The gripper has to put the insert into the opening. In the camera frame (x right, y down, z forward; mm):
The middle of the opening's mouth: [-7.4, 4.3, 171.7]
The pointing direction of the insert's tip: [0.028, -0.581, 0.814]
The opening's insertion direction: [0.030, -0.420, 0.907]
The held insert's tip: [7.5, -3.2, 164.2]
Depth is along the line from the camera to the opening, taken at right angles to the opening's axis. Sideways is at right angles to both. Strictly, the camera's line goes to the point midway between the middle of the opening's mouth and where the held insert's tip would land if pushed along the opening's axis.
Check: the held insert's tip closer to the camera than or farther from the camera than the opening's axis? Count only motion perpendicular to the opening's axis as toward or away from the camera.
Closer
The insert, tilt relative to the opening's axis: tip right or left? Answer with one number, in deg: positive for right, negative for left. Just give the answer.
-1
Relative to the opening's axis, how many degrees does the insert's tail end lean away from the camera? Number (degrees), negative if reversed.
11
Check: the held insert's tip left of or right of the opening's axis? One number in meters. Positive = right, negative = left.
0.0143
